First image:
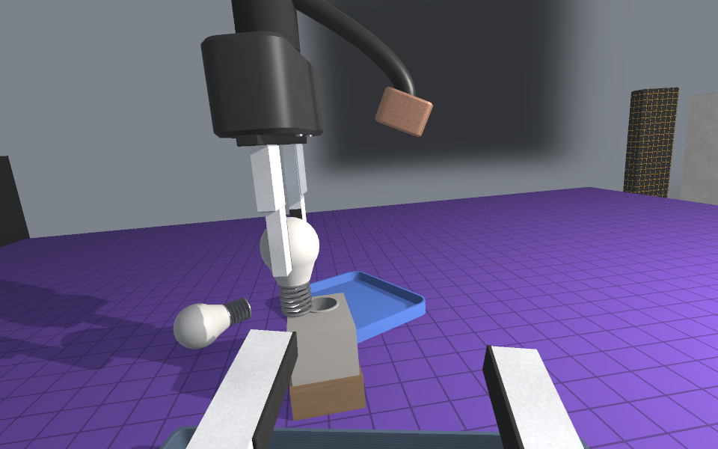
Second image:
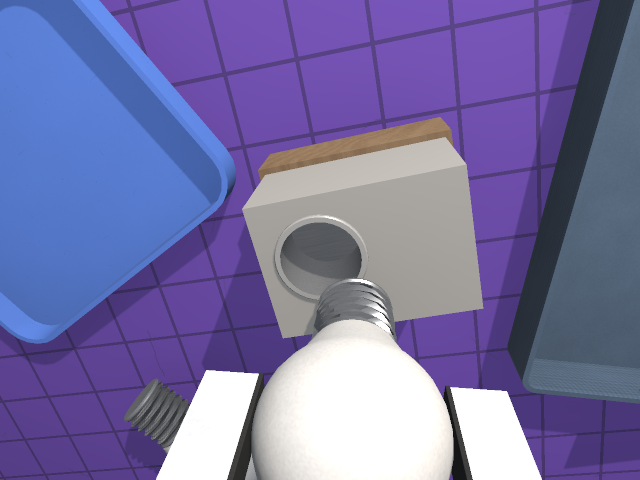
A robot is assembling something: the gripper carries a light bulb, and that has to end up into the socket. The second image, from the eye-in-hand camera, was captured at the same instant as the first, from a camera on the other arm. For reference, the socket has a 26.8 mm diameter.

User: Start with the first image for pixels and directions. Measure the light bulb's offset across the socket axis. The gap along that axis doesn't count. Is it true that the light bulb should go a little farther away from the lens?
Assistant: Yes

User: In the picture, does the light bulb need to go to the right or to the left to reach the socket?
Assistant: It needs to go to the right.
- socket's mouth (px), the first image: x=321, y=303
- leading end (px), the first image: x=297, y=310
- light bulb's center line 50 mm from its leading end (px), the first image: x=290, y=252
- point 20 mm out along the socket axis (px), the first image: x=318, y=281
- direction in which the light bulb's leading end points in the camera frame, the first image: [0.07, 0.97, 0.22]
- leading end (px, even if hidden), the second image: x=354, y=309
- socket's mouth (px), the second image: x=320, y=260
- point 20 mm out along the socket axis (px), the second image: x=315, y=291
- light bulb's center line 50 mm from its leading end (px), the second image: x=351, y=419
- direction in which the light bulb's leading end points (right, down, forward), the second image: [0.08, -0.41, 0.91]
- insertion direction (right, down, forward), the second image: [0.08, -0.41, 0.91]
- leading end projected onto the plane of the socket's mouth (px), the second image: x=354, y=308
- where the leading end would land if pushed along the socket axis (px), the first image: x=297, y=310
